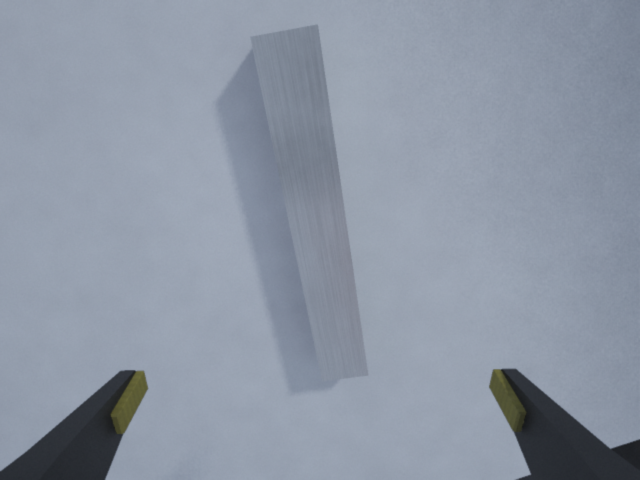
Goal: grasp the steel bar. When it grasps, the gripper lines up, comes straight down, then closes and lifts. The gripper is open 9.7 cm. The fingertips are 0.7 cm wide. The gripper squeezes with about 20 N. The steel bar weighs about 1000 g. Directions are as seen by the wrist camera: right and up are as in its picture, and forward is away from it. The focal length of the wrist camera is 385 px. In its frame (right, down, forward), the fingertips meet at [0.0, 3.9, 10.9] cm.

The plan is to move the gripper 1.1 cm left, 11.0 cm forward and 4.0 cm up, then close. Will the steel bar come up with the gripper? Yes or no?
Yes

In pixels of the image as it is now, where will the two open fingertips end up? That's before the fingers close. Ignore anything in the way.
[214, 238] and [385, 238]

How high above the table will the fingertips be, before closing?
1.2 cm
